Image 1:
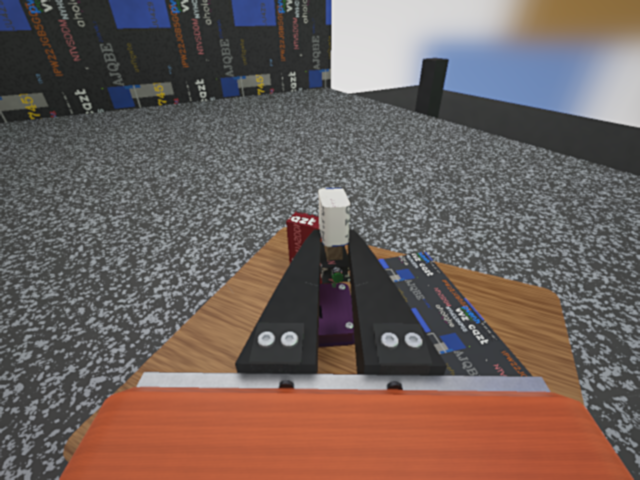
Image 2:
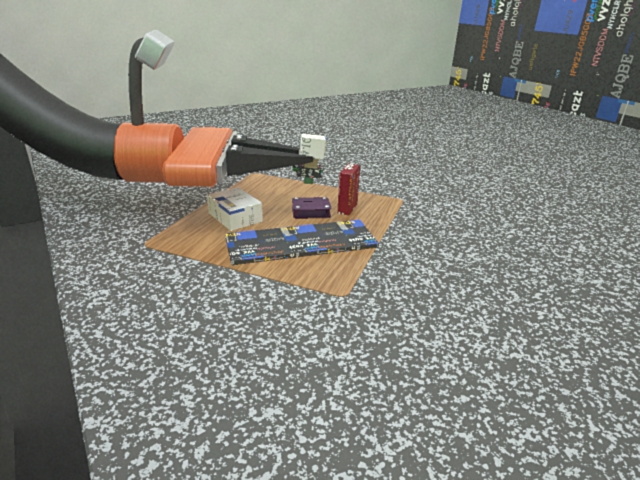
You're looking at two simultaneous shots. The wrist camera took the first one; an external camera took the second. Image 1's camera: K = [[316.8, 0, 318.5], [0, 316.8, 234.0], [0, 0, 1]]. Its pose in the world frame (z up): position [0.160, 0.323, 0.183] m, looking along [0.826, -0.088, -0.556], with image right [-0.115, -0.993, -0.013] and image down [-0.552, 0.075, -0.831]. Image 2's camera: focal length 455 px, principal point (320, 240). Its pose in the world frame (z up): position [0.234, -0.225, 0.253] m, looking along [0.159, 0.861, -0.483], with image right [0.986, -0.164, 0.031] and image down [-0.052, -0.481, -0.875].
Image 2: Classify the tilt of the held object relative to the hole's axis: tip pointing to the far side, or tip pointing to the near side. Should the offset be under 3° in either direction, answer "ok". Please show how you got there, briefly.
If it were straight, the held object would be seen about 68° from end-on
It's seen about 69° from end-on
Its back end leans 69 - 68 = 1° to the far side, so its tip points to the near side
=> ok

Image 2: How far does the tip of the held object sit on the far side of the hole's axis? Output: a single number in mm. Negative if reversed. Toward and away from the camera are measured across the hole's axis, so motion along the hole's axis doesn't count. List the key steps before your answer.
Image 2: tip at (308, 183), hole at (307, 201)
Image 1: tip at (333, 282), hole at (320, 311)
Let g be the gap along the axis, d the offset away from image 2's camera, and s the offset to the right in image 2
s ≈ 0.0 mm
In image 2 it looks 22.1 mm out along the axis: 0.91 g + 0.41 d = 22.1
In image 1 it looks 8.6 mm across the axis (right is positive): -1.0 d + 0.04 s = 8.6
Solving: g = 28.2 mm, d = -8.6 mm
=> -8.6

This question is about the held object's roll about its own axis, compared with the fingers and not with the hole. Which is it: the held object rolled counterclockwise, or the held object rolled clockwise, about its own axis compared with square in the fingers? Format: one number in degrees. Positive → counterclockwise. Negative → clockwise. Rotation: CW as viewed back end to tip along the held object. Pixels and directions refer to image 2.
6

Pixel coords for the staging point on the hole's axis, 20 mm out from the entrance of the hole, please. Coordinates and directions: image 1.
(320, 291)

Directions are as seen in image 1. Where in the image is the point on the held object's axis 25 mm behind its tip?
(333, 249)

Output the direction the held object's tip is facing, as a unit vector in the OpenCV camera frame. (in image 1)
[0.02, 0.89, 0.46]

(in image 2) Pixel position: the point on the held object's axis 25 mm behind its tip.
(310, 164)

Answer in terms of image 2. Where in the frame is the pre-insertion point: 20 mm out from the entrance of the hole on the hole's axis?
(307, 187)

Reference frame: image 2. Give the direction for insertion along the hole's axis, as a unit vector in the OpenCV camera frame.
[-0.03, 0.88, 0.48]

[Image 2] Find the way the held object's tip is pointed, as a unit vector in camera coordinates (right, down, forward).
[-0.14, 0.87, 0.47]

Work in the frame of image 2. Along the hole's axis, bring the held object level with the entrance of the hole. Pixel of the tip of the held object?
(307, 204)

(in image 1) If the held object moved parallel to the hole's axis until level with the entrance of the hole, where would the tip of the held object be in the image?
(332, 312)
